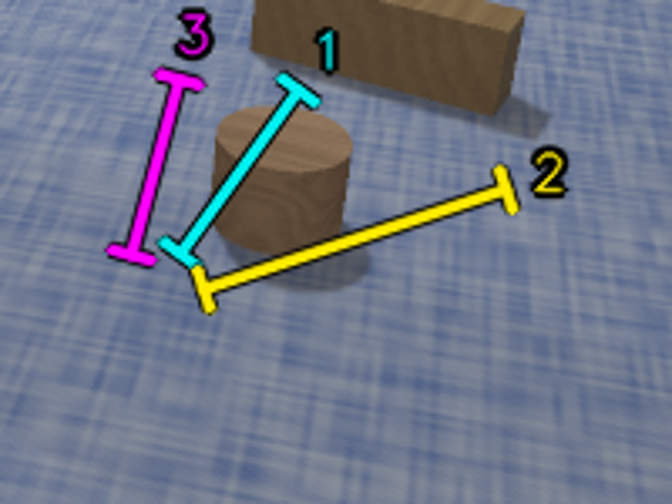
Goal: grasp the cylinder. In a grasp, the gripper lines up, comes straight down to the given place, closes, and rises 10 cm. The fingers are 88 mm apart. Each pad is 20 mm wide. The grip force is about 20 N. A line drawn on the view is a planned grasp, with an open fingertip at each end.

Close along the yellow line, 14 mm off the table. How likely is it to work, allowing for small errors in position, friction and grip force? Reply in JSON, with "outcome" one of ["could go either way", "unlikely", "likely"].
{"outcome": "unlikely"}
